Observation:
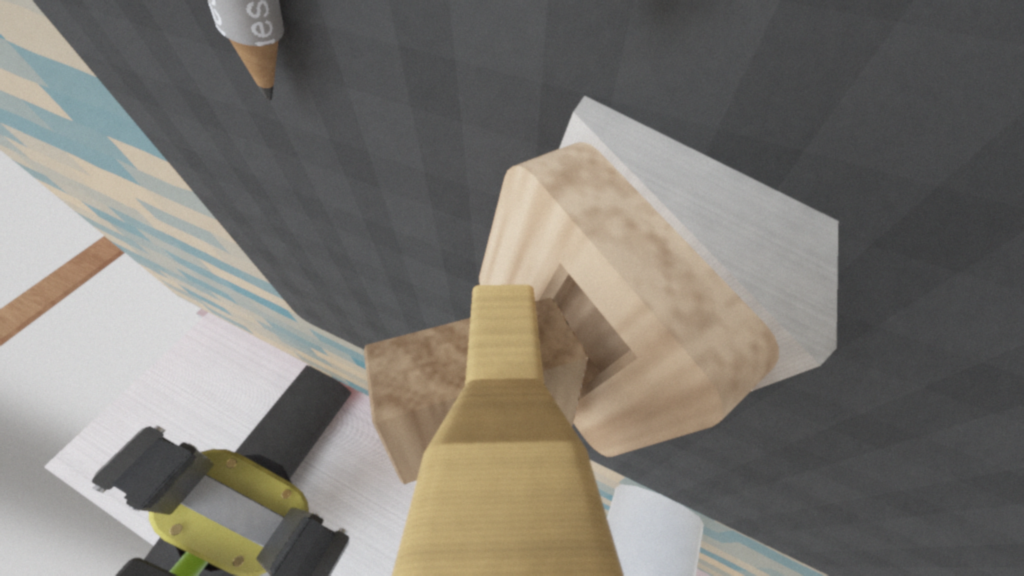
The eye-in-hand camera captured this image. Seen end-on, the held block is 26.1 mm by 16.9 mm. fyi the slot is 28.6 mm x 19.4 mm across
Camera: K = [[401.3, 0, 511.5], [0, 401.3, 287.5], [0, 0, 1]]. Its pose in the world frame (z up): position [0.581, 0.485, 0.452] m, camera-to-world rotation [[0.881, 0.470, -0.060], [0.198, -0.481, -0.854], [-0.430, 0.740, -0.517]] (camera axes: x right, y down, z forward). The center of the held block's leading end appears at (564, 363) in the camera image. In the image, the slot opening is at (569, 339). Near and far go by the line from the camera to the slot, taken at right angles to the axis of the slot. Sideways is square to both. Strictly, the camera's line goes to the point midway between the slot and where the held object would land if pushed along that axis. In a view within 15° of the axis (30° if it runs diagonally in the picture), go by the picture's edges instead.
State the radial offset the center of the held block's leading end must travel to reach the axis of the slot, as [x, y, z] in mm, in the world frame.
[-3.0, 1.9, -1.6]
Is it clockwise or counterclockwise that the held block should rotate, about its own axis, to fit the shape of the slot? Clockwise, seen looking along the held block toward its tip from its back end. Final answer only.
clockwise
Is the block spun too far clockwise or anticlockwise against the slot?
anticlockwise
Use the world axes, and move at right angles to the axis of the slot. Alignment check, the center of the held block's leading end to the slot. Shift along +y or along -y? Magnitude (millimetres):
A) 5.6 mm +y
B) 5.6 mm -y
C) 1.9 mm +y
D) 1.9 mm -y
C
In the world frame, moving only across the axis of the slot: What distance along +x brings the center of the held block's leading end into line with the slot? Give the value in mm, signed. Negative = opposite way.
-3.0
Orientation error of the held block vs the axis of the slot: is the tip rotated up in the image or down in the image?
down
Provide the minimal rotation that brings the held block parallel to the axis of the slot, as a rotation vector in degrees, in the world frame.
[-4, 17, -2]
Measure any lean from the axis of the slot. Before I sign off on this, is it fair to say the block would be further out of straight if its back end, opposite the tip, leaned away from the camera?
Yes
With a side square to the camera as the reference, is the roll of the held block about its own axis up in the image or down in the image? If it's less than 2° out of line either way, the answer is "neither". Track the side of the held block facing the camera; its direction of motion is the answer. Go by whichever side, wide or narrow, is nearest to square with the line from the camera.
up
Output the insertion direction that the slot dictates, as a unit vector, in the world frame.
[0.47, 0.00, -0.88]
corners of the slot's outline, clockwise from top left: (563, 275), (626, 352), (575, 392), (529, 330)
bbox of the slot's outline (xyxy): [529, 275, 626, 392]
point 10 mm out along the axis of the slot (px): (535, 362)
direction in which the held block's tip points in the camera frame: [0.94, -0.23, 0.25]
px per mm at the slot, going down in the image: 4.5
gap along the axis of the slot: 3.7 mm
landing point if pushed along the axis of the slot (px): (576, 354)
